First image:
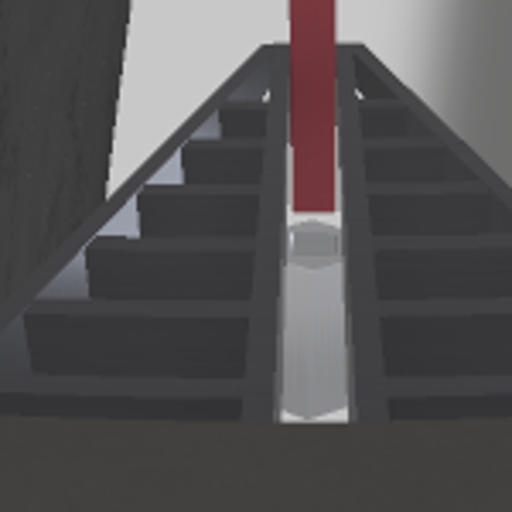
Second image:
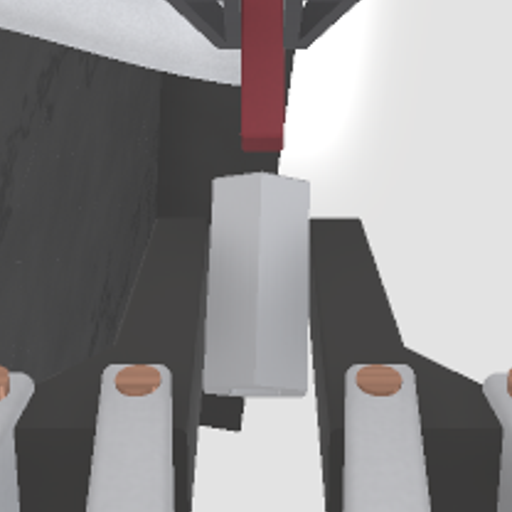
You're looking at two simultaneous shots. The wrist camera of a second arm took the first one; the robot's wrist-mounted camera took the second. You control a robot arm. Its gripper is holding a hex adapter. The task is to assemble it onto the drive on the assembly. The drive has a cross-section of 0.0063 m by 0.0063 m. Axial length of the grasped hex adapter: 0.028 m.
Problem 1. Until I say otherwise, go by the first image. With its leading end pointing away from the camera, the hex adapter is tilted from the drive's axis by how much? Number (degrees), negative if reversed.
-2.0
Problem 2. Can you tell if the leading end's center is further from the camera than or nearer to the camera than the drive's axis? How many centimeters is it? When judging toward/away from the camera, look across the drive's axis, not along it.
0.00 cm
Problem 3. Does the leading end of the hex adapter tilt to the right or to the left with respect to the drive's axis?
right
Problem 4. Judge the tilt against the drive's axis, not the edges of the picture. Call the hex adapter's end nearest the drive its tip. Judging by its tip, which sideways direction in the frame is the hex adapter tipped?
Right
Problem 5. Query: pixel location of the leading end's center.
[313, 244]
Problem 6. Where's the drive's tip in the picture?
[313, 205]
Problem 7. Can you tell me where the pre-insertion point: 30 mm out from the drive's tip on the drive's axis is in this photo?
[314, 372]
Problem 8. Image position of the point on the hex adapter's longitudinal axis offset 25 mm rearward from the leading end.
[308, 377]
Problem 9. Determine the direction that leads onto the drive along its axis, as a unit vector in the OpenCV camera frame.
[-0.01, -0.94, -0.33]
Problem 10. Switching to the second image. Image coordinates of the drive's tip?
[262, 144]
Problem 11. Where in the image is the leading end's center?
[261, 187]
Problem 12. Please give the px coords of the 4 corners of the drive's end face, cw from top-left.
[243, 137], [281, 137], [281, 150], [243, 150]
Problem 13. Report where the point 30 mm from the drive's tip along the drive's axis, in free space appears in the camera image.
[263, 357]
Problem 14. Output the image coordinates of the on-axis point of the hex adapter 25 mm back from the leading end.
[255, 370]
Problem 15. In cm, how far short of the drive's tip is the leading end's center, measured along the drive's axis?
0.65 cm
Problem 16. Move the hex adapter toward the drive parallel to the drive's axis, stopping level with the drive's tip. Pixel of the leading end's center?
[261, 144]
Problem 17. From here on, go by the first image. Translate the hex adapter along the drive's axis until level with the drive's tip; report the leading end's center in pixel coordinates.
[312, 205]
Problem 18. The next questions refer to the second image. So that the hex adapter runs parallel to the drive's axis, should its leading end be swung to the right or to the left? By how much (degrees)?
left, 1.9 degrees
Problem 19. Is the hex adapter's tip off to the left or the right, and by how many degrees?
The right, 1.9°
